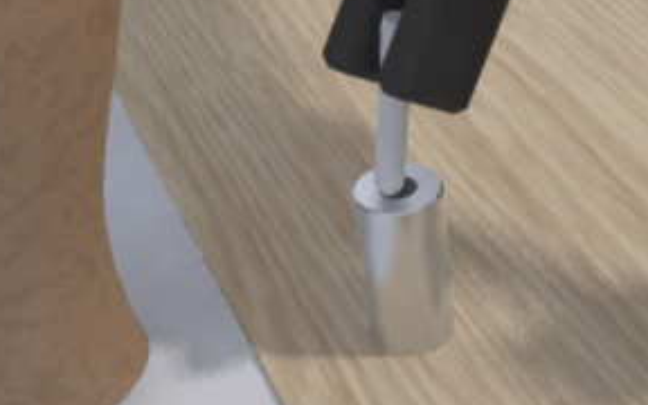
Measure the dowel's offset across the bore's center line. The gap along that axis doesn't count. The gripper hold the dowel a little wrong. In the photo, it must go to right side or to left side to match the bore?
Right side
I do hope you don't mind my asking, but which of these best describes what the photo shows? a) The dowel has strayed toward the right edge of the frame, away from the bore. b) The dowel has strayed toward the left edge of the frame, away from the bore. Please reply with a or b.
b
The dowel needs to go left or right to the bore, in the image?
Right
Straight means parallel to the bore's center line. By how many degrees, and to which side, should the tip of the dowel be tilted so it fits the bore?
8° to the right
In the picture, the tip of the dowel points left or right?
left
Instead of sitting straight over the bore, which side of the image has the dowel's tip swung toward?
Left
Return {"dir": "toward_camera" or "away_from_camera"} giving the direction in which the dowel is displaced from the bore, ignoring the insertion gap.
{"dir": "toward_camera"}
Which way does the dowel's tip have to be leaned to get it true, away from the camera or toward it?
Away
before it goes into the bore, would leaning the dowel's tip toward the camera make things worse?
yes
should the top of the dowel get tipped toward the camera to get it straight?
yes
